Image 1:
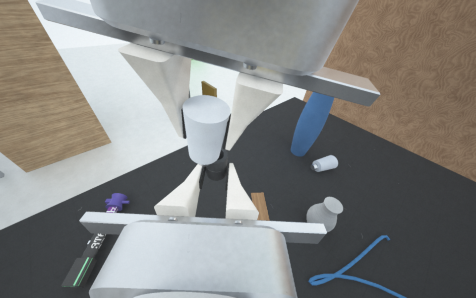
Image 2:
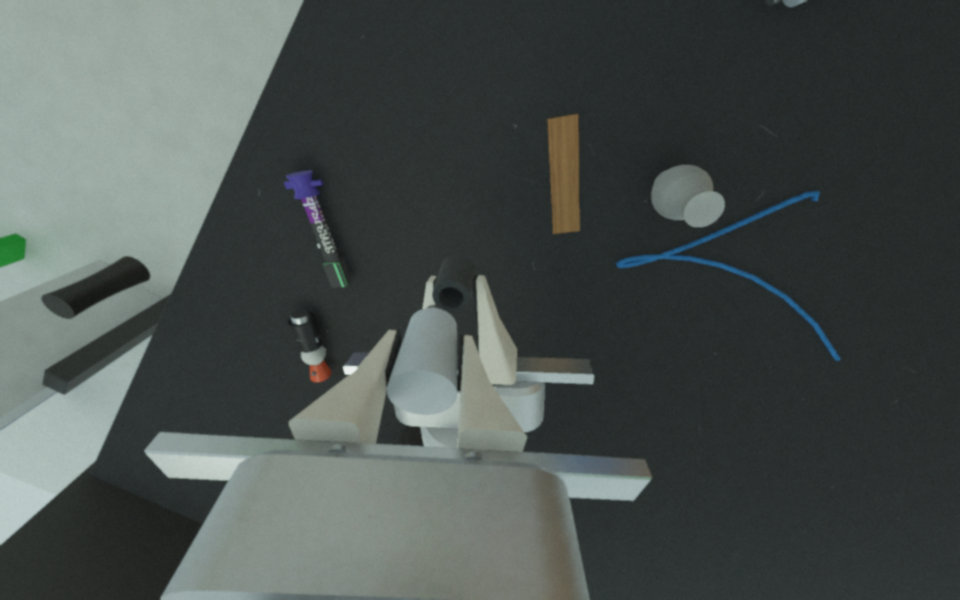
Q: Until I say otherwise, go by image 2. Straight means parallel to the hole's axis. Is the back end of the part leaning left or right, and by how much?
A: Right, 5°

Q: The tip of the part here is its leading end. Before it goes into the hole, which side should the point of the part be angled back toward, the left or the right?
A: It should be angled back toward the right.

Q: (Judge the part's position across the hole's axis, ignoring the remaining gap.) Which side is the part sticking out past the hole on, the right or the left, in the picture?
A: left

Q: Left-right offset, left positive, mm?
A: 4.8 mm

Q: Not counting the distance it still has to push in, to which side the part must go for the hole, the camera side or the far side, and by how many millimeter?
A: To the camera side, 10.2 mm.

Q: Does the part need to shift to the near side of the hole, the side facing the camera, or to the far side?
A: near

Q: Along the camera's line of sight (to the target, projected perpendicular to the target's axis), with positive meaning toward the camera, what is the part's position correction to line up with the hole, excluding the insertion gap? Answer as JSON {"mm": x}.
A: {"mm": 10.2}
